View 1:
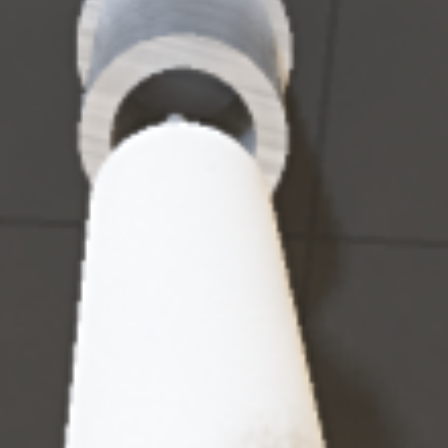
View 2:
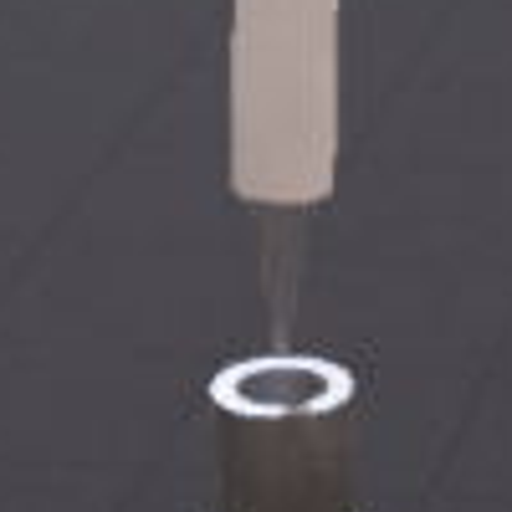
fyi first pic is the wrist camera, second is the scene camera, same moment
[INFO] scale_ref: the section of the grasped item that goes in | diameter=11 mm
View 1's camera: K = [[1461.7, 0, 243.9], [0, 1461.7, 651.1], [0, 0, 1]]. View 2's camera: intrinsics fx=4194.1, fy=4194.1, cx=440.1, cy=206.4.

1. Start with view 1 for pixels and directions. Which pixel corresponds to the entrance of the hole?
(183, 142)
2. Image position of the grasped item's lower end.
(175, 125)
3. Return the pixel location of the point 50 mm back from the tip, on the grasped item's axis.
(186, 308)
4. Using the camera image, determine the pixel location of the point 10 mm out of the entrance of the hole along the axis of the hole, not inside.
(183, 179)
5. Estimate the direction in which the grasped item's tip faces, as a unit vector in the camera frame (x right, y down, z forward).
[-0.05, -0.57, 0.82]
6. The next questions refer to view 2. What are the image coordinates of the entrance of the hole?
(282, 386)
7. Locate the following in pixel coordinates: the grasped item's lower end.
(280, 355)
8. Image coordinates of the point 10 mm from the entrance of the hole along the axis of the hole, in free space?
(280, 329)
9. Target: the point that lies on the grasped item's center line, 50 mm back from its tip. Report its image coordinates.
(284, 57)
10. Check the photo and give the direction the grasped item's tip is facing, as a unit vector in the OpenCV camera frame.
[-0.02, 0.95, 0.30]
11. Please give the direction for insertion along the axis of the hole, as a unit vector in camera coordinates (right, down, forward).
[0.01, 0.93, 0.38]
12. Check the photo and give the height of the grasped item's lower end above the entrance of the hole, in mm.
4 mm
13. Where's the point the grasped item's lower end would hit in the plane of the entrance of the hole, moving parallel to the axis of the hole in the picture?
(281, 377)
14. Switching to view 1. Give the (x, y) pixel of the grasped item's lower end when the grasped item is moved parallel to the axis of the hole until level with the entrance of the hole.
(176, 111)
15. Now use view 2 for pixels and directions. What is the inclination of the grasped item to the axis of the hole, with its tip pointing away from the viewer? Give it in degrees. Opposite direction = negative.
-5
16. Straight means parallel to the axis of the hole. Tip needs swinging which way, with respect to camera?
Away from the camera.
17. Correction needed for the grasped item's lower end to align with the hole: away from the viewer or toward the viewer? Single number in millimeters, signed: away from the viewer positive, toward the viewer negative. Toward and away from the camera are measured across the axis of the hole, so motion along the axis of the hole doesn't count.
-3
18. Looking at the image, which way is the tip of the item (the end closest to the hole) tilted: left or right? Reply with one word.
left
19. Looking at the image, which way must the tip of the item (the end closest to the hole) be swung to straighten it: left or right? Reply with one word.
right
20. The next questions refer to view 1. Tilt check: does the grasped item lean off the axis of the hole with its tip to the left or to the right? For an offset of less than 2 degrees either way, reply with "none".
none
